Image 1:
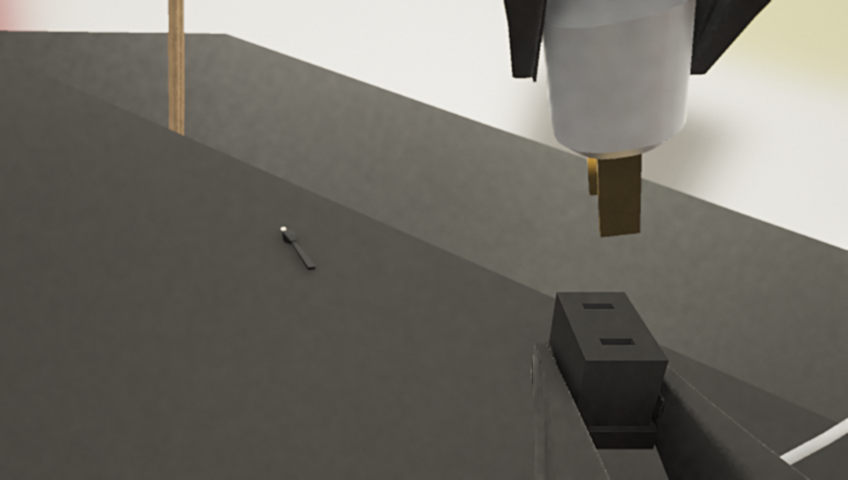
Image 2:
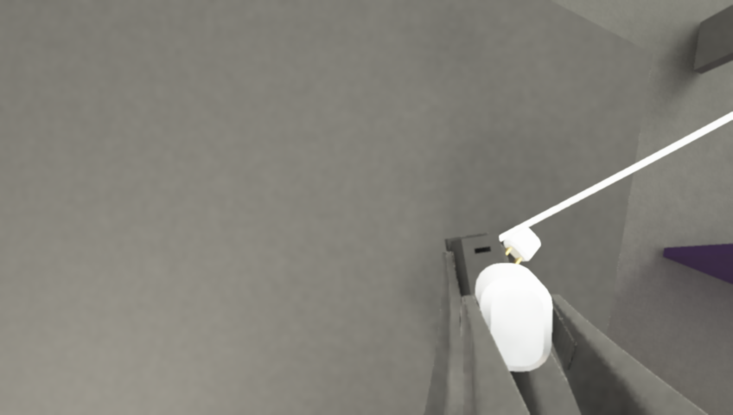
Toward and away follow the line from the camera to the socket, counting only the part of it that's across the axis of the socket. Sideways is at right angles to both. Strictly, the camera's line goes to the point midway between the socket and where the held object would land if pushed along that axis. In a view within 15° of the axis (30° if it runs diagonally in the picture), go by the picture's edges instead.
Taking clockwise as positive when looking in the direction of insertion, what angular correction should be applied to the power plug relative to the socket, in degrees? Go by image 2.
-8°
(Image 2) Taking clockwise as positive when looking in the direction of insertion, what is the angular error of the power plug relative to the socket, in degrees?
8°
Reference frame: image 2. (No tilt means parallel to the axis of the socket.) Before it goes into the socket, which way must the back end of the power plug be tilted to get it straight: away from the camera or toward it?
The back end must be tilted 12° away from the camera.
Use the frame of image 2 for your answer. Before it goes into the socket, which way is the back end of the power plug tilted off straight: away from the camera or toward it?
The back end is tilted 12° toward the camera.
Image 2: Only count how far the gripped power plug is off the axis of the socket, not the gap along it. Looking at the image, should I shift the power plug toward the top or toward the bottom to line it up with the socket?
Shift it toward the top of the image.
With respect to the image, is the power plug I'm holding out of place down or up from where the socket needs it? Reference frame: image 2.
down
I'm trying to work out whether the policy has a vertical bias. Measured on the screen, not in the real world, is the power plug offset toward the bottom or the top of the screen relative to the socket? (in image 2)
Bottom
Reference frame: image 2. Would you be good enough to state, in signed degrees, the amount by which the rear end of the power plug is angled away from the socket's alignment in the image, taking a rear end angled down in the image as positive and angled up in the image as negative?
+13°
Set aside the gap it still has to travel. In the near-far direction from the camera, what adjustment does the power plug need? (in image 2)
Move it farther from the camera.
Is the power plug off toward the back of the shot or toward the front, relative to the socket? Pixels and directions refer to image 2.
Toward the front
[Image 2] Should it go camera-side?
No.
